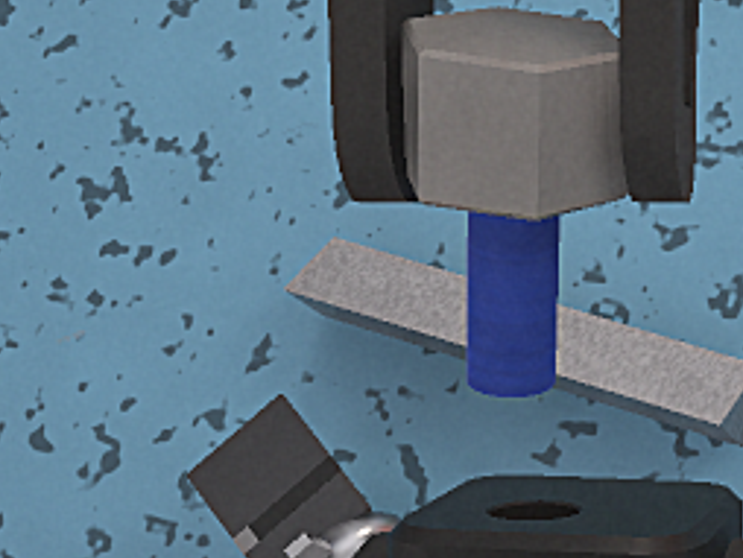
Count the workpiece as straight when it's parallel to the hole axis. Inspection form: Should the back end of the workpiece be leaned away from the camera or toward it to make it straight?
The back end should be leaned 16° away from the camera.
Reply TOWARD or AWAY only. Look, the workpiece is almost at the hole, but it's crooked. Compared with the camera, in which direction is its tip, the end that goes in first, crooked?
AWAY
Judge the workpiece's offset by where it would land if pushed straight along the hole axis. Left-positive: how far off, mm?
1.9 mm
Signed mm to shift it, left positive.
-1.9 mm
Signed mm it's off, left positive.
1.9 mm
